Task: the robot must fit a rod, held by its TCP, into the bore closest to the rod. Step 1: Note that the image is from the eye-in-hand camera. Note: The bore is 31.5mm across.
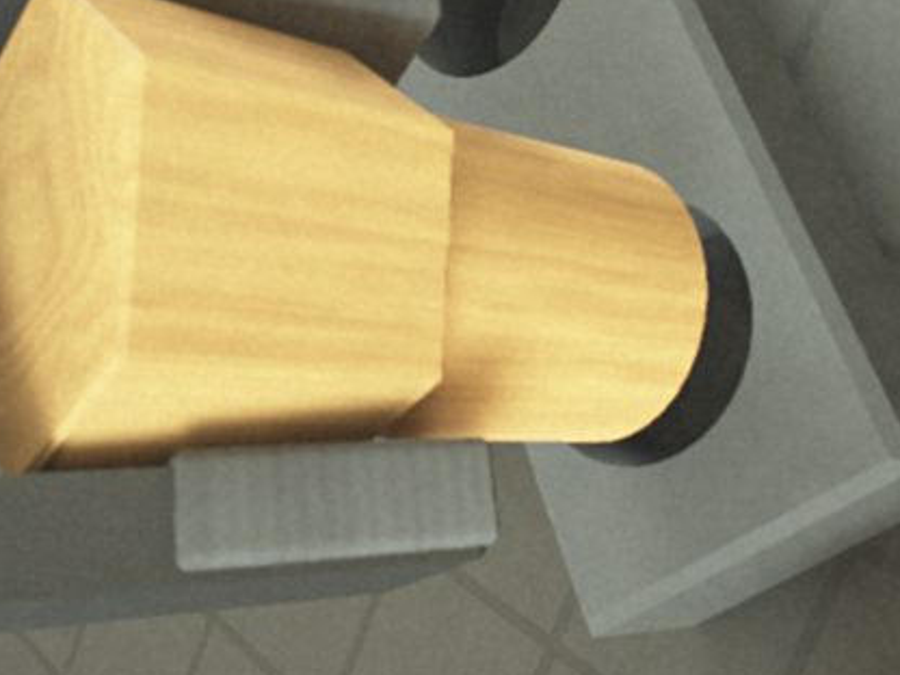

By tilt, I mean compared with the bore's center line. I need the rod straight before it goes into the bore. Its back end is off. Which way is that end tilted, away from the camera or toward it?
Away from the camera.

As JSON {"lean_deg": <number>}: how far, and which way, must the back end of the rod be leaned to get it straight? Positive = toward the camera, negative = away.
{"lean_deg": 8.1}

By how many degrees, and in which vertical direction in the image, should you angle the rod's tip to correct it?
5.1° down

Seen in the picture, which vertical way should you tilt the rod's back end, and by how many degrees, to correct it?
Up, 5.1°

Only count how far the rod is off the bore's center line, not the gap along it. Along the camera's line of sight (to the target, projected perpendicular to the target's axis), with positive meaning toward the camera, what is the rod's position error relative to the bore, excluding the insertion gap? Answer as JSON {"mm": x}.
{"mm": 5.0}

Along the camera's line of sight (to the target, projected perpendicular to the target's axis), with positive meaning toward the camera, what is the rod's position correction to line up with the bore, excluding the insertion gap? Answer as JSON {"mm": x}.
{"mm": -5.0}

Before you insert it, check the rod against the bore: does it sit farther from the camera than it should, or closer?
Closer

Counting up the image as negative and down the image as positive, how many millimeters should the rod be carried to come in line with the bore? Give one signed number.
+2.3 mm

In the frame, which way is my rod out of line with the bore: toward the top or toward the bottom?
top
